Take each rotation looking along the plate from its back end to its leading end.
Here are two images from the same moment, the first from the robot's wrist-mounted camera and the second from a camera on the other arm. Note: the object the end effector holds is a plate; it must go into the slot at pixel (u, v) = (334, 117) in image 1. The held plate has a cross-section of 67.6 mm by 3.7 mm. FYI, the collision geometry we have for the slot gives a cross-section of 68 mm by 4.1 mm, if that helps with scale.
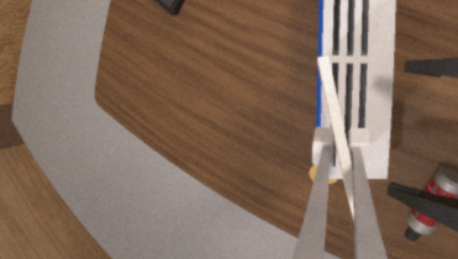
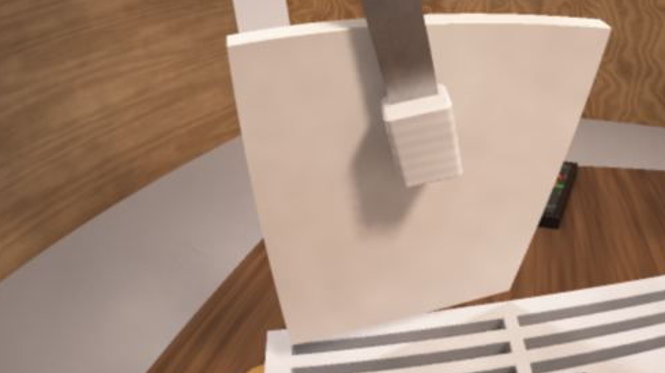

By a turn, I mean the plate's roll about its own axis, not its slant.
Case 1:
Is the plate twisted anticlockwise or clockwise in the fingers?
Anticlockwise
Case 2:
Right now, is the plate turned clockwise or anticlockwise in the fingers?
Anticlockwise
